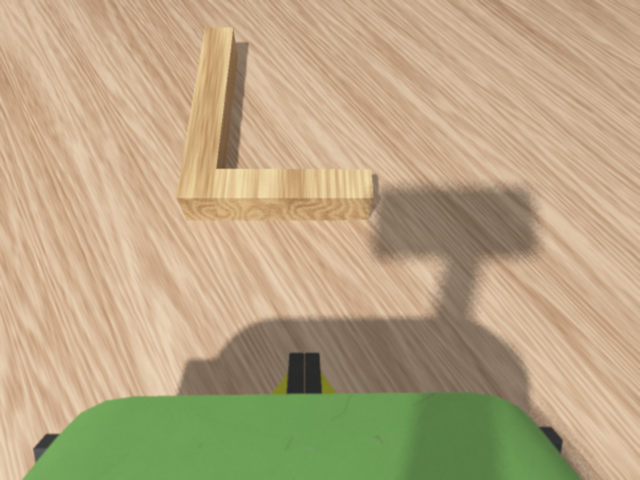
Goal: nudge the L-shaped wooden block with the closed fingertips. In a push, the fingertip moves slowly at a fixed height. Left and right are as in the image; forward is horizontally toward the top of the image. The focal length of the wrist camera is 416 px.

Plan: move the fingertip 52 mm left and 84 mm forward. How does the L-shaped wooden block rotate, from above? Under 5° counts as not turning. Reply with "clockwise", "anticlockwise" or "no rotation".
clockwise

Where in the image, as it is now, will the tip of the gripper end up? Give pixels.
[196, 177]

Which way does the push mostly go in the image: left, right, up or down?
up

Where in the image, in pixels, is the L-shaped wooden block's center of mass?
[241, 143]

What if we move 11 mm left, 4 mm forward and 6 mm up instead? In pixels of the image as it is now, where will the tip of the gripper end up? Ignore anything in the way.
[275, 346]

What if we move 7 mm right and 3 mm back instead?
[321, 369]

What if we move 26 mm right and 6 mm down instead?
[371, 365]

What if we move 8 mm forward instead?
[304, 340]

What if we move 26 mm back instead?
[303, 436]
